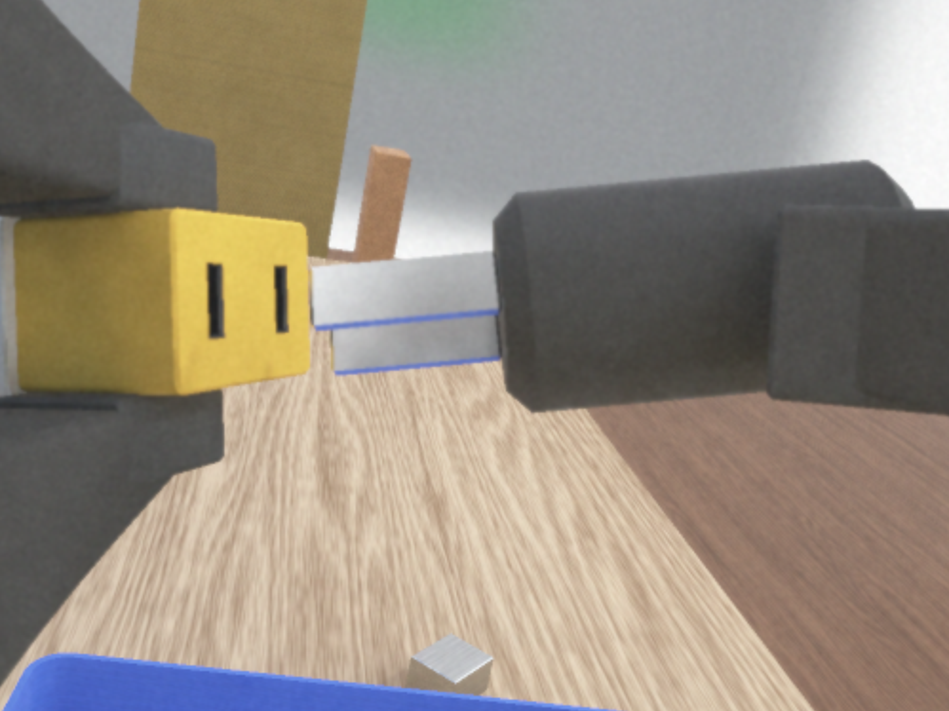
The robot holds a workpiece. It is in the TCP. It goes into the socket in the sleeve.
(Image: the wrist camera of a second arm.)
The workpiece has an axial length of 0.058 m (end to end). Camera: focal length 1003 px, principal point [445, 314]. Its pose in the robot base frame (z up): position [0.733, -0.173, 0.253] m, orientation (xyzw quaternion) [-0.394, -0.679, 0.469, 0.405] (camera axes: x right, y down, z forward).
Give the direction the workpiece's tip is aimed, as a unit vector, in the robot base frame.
[0.36, -0.89, -0.27]

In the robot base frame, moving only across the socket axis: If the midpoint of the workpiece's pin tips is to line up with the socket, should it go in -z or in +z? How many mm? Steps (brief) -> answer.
Move down in the image ≈ -2.7 mm, along [0.14, 0.26, -0.95]
Move away from the camera ≈ -0.8 mm, along [-0.99, 0.04, -0.14]
z: -2.7 × -0.95 + -0.8 × -0.14 = 2.7 mm
So: +z, 2.7 mm

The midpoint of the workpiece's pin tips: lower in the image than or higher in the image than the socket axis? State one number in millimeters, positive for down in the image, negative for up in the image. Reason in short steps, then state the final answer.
Tip at [321, 324], socket at [250, 300]
Gap along the axis ≈ 8.1 mm
Pushed straight in, it lands at [255, 325]
Its miss has a component of 25.5 px down in the image
Scale that way ≈ 9.34 px/mm
Offset = 25.5 / 9.34 = 2.7 mm
So: 2.7

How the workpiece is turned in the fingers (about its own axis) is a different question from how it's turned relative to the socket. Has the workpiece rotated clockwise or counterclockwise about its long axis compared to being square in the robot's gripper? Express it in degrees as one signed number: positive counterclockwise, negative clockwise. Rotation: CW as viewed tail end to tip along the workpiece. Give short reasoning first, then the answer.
Across its tip, its midline runs from [320, 297] to [322, 352]
Square in the fingers, that would run from [318, 294] to [324, 354]
So it's rolled about 27° clockwise
So: -27

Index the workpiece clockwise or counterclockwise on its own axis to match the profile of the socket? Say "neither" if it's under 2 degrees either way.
counterclockwise

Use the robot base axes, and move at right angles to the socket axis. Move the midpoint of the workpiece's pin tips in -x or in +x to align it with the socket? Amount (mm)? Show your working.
Move down in the image ≈ -2.7 mm, along [0.14, 0.26, -0.95]
Move away from the camera ≈ -0.8 mm, along [-0.99, 0.04, -0.14]
x: -2.7 × 0.14 + -0.8 × -0.99 = 0.4 mm
So: +x, 0.4 mm

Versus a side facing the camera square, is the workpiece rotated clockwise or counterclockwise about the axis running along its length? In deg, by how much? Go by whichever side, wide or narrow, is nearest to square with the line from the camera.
clockwise, 24 degrees

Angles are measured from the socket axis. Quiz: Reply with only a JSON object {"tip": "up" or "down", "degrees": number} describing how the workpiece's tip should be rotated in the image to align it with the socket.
{"tip": "up", "degrees": 4}

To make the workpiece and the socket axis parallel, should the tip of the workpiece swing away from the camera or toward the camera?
away

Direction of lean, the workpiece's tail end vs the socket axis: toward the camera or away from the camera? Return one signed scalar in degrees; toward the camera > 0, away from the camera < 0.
-21

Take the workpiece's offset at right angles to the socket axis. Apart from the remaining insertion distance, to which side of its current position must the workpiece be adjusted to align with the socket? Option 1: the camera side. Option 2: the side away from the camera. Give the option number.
1

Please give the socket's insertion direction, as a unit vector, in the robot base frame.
[0.00, -0.96, -0.27]
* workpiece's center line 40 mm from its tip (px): [704, 289]
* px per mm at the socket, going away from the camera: 5.2
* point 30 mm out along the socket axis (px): [519, 293]
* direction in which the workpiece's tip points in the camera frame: [-1.00, 0.09, 0.02]
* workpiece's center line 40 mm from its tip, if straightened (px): [715, 319]
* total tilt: 21 degrees
